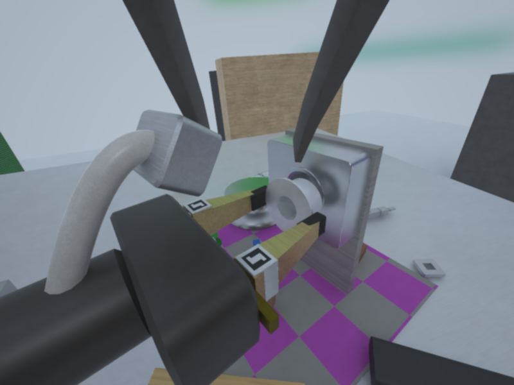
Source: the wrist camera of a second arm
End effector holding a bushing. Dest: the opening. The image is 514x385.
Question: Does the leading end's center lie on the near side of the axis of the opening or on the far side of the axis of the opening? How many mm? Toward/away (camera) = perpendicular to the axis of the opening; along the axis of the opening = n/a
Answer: near side, 12.2 mm

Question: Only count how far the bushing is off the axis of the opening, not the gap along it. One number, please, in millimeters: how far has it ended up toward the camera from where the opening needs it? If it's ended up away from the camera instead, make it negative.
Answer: +12.2 mm

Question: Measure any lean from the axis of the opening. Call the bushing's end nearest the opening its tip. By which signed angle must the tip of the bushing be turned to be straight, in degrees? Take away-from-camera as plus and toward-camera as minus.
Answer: -3°

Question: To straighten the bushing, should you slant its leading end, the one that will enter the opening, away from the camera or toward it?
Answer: toward

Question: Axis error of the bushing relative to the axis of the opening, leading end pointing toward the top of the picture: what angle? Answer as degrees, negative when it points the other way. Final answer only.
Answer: 0

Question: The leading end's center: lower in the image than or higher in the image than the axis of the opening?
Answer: lower

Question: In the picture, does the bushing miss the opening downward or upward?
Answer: It misses downward in the picture.
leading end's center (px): [303, 198]
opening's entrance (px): [301, 192]
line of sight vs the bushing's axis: 46°
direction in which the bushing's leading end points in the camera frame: [0.76, -0.33, 0.56]
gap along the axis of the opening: 12.4 mm
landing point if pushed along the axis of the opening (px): [313, 193]
